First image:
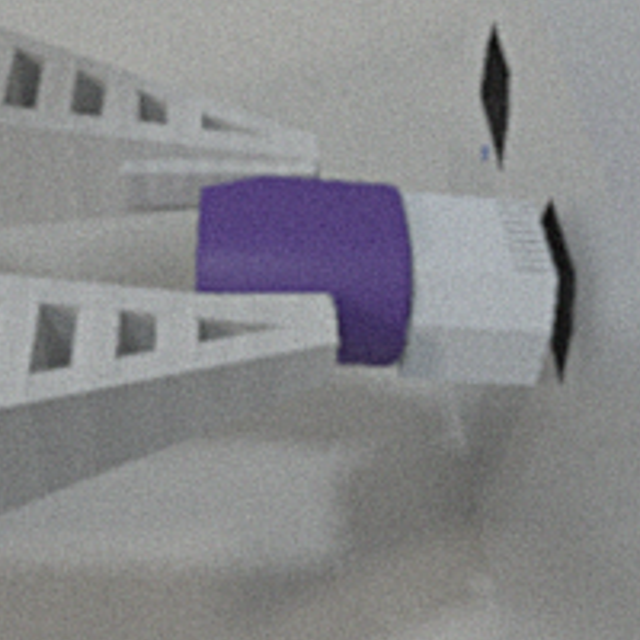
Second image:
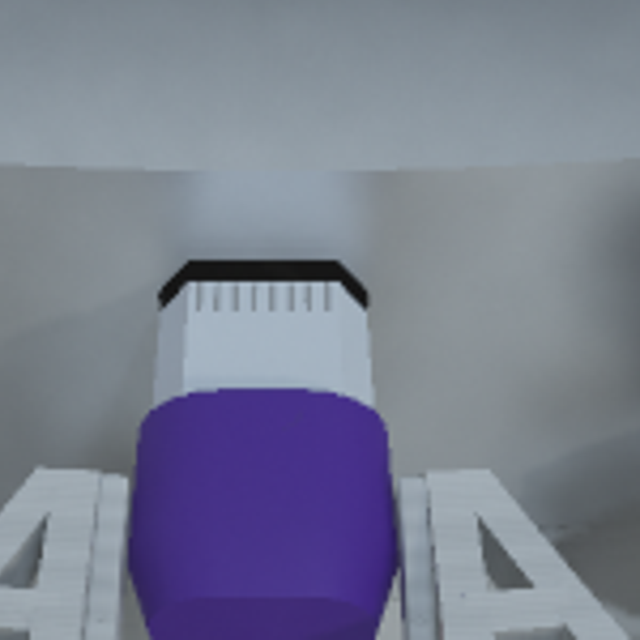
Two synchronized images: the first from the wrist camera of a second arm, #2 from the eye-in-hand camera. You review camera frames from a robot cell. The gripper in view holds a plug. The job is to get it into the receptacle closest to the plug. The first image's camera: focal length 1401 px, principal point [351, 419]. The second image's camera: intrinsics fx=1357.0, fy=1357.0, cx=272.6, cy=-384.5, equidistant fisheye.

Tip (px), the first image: [533, 283]
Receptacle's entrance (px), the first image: [553, 281]
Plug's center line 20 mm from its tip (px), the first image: [329, 270]
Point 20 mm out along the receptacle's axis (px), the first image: [349, 278]
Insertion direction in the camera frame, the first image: [1.00, 0.00, 0.10]
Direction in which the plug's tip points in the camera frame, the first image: [0.99, 0.05, 0.14]
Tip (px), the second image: [263, 320]
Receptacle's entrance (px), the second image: [263, 301]
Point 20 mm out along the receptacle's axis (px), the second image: [262, 486]
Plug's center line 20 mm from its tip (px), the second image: [263, 499]
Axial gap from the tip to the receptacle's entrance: 1.9 mm
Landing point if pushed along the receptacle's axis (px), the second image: [263, 303]
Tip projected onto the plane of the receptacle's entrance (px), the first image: [553, 284]
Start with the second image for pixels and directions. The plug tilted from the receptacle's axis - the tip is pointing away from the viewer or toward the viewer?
Away
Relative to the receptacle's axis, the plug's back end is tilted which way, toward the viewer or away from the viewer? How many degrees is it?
4° toward
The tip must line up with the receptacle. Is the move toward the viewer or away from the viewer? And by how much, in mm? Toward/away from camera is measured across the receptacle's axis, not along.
0.3 mm toward
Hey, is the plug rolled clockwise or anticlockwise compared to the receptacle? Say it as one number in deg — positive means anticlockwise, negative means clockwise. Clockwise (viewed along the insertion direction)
0
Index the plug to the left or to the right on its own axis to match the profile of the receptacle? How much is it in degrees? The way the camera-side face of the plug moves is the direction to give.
0°
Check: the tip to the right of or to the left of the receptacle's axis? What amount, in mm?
0.0 mm
